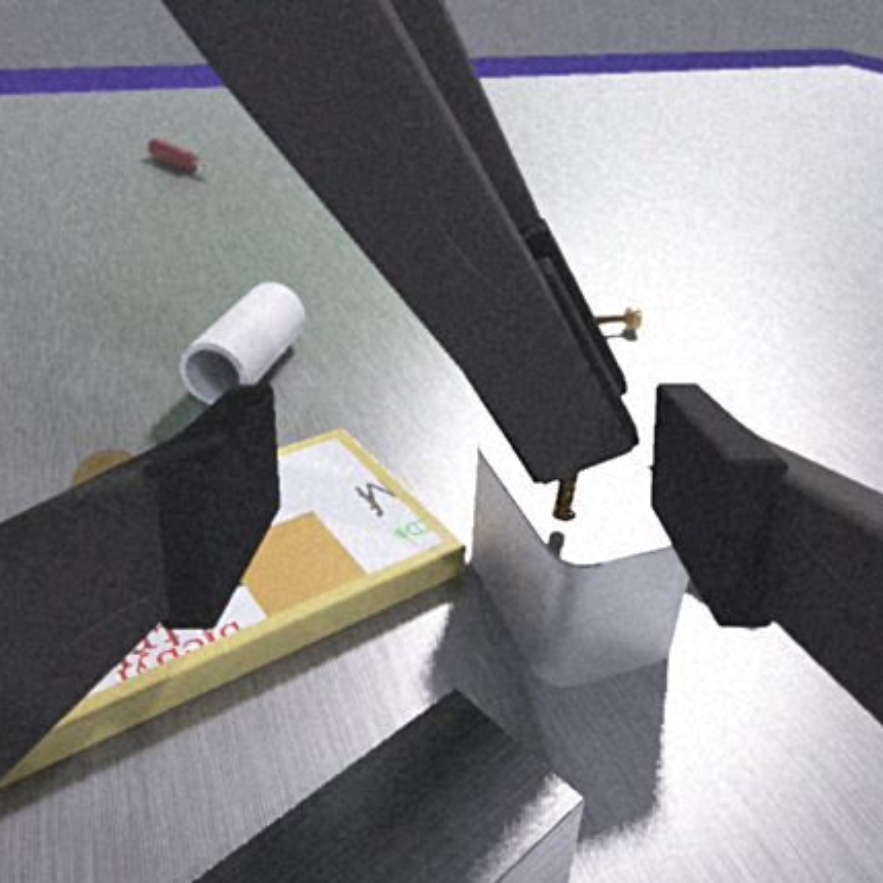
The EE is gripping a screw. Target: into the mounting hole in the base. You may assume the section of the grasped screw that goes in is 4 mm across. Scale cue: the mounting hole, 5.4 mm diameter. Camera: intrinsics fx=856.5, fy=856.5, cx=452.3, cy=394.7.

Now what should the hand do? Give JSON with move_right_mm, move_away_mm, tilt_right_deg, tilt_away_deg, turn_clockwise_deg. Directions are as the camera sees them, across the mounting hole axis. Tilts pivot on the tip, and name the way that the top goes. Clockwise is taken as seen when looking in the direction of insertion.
{"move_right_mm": 0.5, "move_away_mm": 4.1, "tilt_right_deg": -3, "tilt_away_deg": -5, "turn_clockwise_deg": 0}

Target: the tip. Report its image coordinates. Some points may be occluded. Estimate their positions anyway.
(560, 517)

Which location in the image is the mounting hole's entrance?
(563, 514)

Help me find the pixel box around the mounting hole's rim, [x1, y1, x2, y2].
[550, 505, 577, 522]

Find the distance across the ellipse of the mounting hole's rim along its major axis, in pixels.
27

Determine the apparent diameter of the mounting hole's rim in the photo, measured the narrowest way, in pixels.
16

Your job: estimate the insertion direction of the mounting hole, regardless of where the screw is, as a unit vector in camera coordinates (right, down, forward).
[-0.04, 0.86, 0.51]

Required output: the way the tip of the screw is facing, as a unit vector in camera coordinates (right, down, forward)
[-0.11, 0.89, 0.44]

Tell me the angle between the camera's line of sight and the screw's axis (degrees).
57

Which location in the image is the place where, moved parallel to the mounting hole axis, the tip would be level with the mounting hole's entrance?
(559, 526)
